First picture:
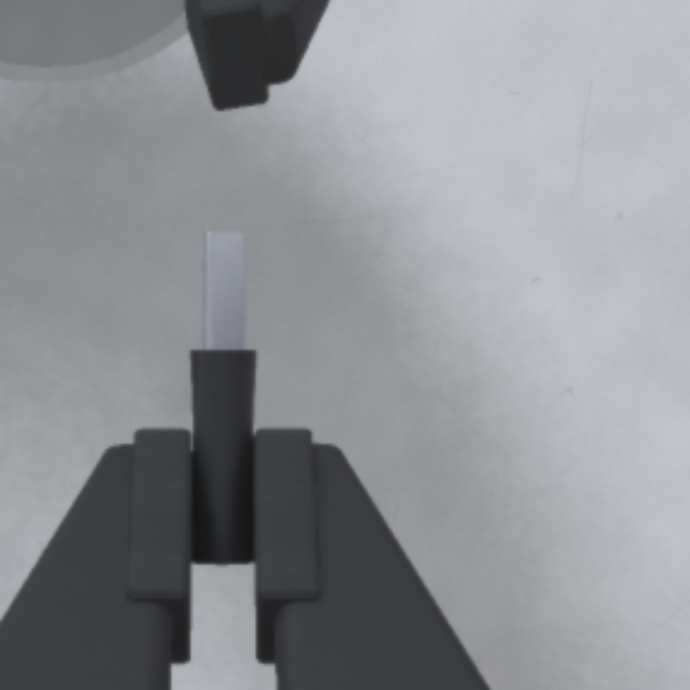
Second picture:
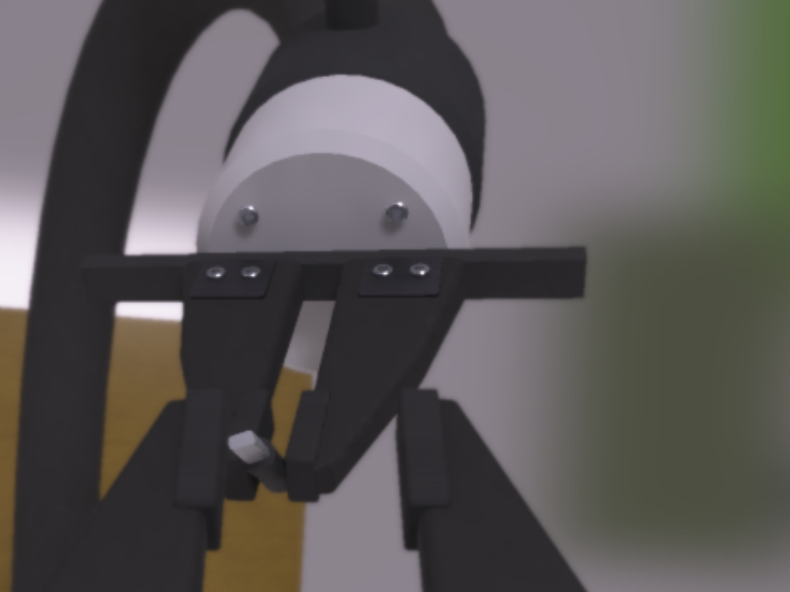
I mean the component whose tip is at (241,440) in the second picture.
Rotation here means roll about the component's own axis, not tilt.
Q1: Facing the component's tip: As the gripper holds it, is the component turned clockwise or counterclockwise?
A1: Counterclockwise
